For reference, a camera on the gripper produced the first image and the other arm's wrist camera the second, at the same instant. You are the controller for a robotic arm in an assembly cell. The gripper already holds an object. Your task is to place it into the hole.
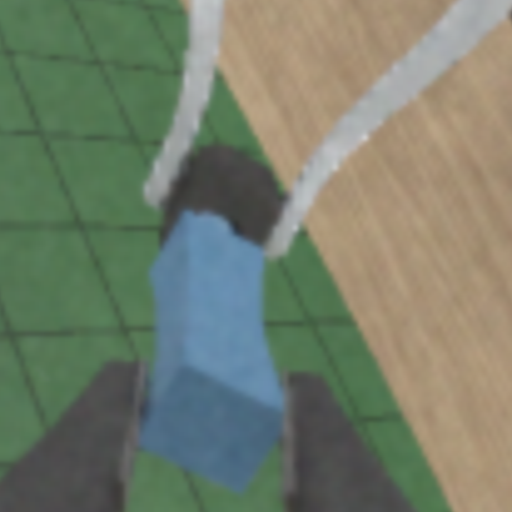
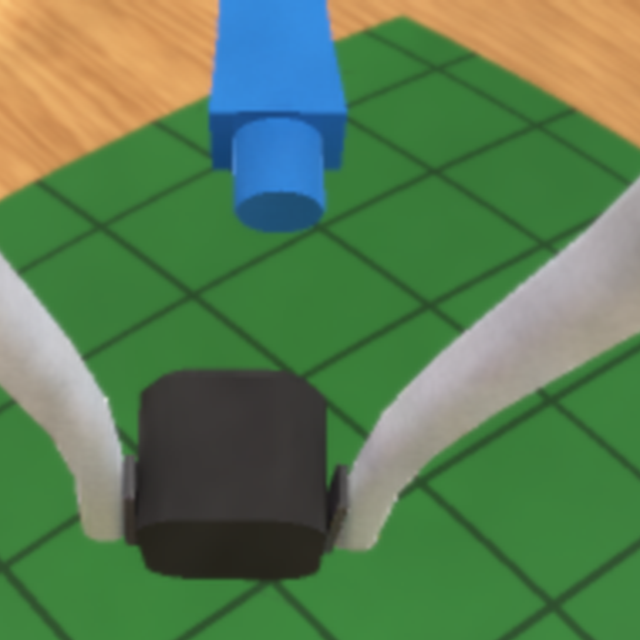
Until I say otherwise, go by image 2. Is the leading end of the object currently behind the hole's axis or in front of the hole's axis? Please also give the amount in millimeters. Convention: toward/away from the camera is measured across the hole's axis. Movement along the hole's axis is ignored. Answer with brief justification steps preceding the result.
Image 2: tip at [279, 212], hole at [232, 414]
Image 1: tip at [206, 240], hole at [214, 240]
Let g be the gap along the axis, d the offset away from image 2's camera, and s the offset to the right in image 2
s ≈ 5.6 mm
In image 2 it looks 26.2 mm out along the axis: 0.93 g - 0.38 d + 0.01 s = 26.2
In image 1 it looks 0.1 mm out along the axis: 0.34 g + 0.83 d - 0.44 s = 0.1
Solving: g = 25.2 mm, d = -7.2 mm
Answer: In front, 7.2 mm
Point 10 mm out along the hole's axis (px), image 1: [214, 256]
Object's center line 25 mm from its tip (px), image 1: [208, 290]
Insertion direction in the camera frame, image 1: [0.04, -0.44, 0.90]
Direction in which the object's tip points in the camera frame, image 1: [0.01, -0.44, 0.90]
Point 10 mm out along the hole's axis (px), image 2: [233, 342]
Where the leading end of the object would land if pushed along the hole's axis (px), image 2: [279, 392]
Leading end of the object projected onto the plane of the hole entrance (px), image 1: [207, 200]

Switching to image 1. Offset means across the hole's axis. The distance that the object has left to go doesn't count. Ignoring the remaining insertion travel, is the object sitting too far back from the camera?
No.

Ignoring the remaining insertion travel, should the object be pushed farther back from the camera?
Yes.

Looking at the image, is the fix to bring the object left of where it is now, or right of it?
The fix is to bring it right.
